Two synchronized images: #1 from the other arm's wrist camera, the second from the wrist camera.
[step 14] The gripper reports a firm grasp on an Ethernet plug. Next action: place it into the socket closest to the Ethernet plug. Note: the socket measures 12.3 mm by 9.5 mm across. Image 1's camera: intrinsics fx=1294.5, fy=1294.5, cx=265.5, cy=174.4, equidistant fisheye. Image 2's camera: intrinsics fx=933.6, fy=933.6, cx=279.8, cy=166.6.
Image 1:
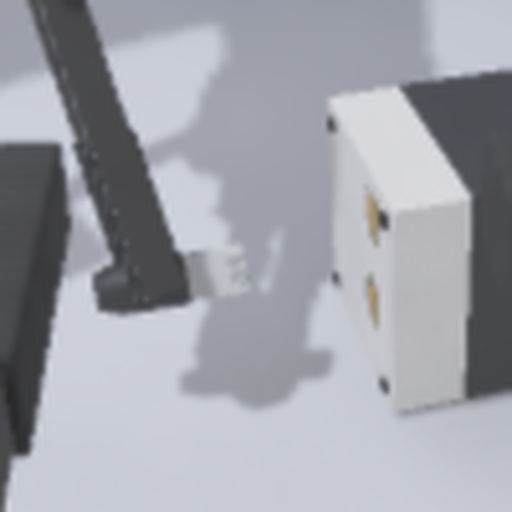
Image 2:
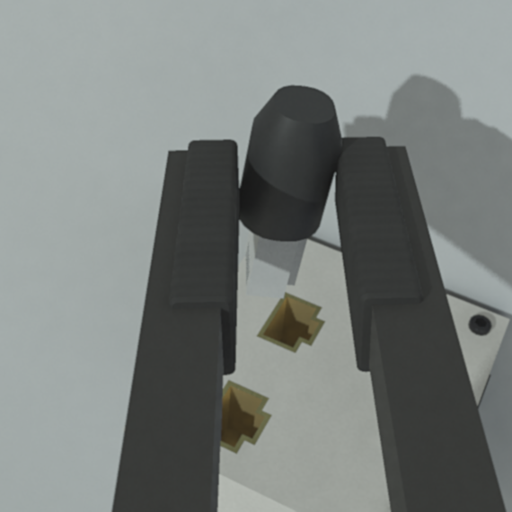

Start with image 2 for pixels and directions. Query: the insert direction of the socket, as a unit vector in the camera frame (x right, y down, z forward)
[-0.08, 0.75, 0.66]

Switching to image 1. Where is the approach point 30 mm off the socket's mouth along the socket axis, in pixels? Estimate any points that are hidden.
(257, 236)

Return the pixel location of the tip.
(245, 267)

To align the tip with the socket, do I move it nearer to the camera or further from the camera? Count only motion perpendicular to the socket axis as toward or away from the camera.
nearer

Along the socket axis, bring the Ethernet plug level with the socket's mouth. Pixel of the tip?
(373, 244)

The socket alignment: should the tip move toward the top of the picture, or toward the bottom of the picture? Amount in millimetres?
7.0 mm up

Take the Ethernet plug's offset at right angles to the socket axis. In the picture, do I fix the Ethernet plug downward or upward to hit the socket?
Fix it upward in the picture.

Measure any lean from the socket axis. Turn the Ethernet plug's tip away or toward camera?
away

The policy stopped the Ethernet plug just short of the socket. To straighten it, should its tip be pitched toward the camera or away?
Its tip should be pitched away from the camera.

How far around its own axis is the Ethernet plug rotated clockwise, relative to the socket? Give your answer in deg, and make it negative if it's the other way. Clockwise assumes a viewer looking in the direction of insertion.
-27

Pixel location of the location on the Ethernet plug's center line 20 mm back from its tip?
(167, 280)

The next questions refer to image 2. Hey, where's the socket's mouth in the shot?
(232, 415)

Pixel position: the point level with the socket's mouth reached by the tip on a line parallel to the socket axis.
(252, 383)

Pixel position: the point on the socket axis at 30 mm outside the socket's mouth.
(240, 319)

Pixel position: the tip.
(263, 273)

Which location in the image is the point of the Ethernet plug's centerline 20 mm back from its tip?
(283, 192)

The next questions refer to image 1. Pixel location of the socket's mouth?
(372, 217)

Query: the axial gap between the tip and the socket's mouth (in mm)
33.8
